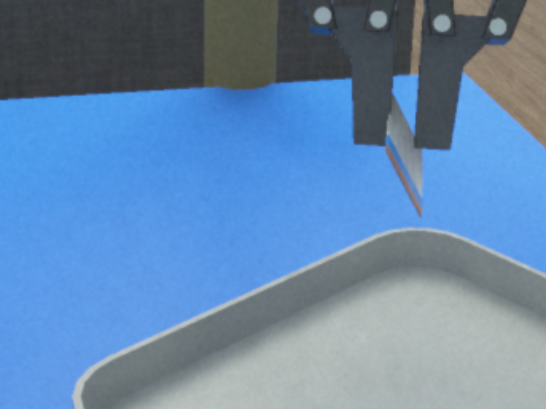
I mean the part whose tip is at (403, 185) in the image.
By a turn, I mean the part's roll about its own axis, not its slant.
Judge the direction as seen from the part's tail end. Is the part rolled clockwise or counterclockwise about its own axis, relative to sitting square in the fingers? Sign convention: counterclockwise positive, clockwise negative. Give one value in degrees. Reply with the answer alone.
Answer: -28
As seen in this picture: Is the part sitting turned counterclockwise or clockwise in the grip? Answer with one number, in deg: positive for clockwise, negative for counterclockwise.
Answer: -28
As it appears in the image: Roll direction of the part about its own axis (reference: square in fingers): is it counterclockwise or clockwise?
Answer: Counterclockwise
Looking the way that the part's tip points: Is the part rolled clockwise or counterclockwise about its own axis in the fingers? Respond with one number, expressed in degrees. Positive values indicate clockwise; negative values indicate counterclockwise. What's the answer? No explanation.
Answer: 28
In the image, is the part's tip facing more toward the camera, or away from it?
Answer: Toward
